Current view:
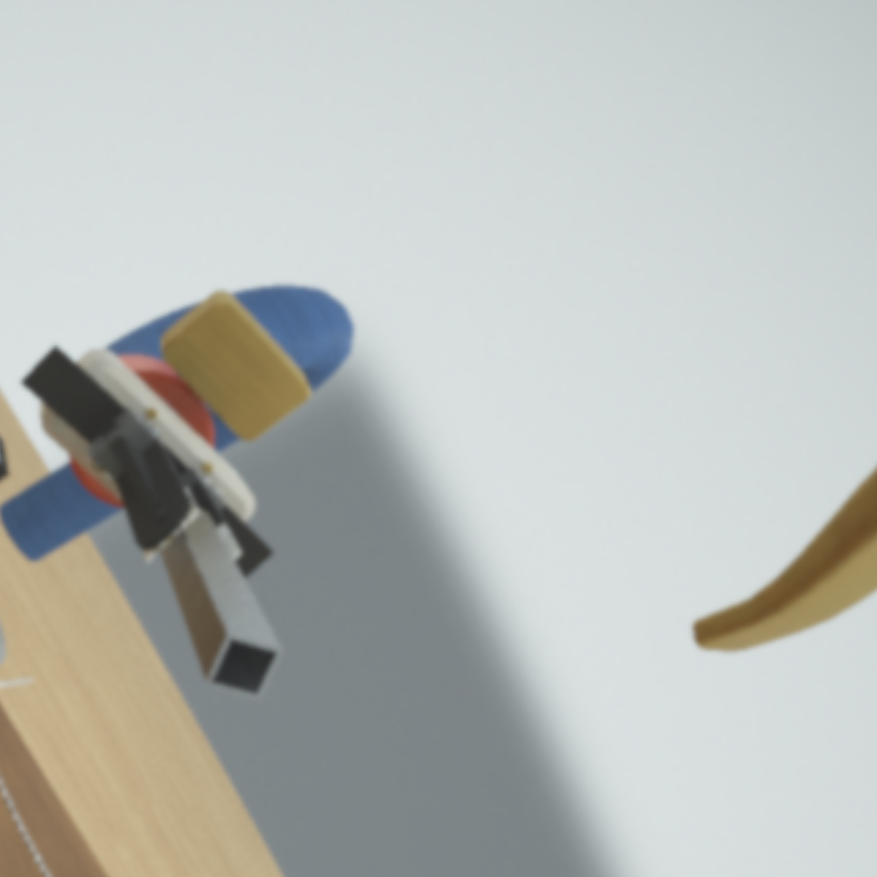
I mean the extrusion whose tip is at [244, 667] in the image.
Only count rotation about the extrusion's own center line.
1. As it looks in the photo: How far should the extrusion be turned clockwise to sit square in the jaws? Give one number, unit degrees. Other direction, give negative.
26
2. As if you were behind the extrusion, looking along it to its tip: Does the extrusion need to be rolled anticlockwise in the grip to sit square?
yes
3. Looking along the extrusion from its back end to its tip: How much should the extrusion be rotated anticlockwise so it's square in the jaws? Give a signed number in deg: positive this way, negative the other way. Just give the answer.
26
